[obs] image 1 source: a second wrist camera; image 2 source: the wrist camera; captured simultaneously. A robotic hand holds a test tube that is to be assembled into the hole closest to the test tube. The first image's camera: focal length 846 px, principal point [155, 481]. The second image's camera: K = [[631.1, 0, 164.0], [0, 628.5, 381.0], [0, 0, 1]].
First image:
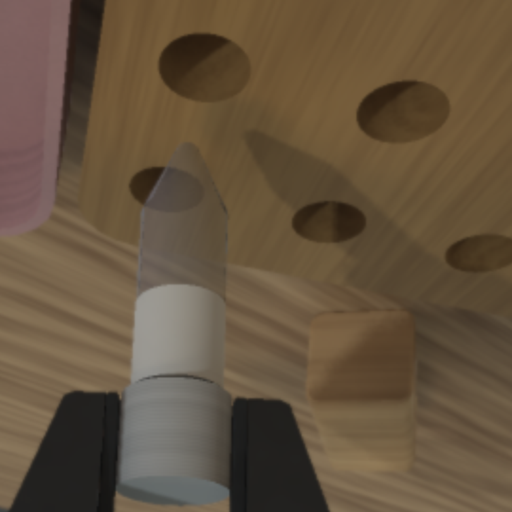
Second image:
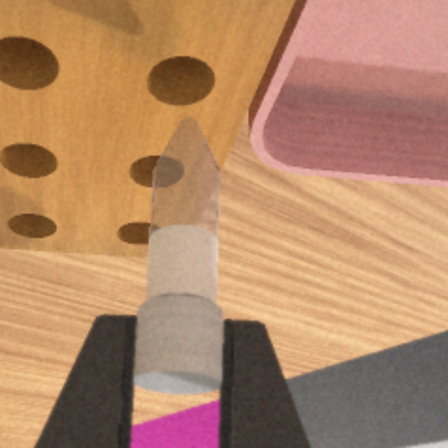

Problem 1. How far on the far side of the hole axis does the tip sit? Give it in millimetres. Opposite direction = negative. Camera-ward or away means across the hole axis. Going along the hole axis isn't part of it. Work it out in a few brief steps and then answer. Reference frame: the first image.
The first image: tip at [187, 149], hole at [204, 69]
The second image: tip at [189, 122], hole at [181, 82]
Let g be the gap along the axis, d the offset away from the first image's camera, and s the offset to the right in the first image
s ≈ -1.0 mm
In the first image it looks 9.7 mm out along the axis: 0.75 g + 0.66 d = 9.7
In the second image it looks 6.4 mm out along the axis: 0.75 g - 0.66 d - 0.05 s = 6.4
Solving: g = 10.7 mm, d = 2.5 mm
So: 2.5
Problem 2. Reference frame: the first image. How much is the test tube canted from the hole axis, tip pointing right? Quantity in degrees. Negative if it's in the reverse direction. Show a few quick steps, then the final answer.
Tip at [187, 149]
30 mm back along its center line: [178, 357]
If it were straight, that would be at [162, 356]
The difference has a component of 15.6 px right
At about 8.1 px/mm, that's 15.6 / 8.1 = 1.9 mm
Its rear end leans asin(1.9 / 30) = 4° that way, so its tip points left
So: -4
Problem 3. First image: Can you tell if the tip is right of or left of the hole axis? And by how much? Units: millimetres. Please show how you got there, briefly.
Tip at [187, 149], hole at [204, 69]
Gap along the axis ≈ 10.7 mm
Pushed straight in, it lands at [195, 82]
Its miss has a component of 7.3 px left
Scale that way ≈ 7.42 px/mm
Offset = 7.3 / 7.42 = 1.0 mm
So: left, 1.0 mm
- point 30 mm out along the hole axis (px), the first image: [181, 269]
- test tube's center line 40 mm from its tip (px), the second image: [179, 339]
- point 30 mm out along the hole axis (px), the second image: [185, 229]
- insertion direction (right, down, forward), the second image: [-0.02, -0.96, 0.27]
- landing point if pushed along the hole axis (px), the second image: [187, 71]
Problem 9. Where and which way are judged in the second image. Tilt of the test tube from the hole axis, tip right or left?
right
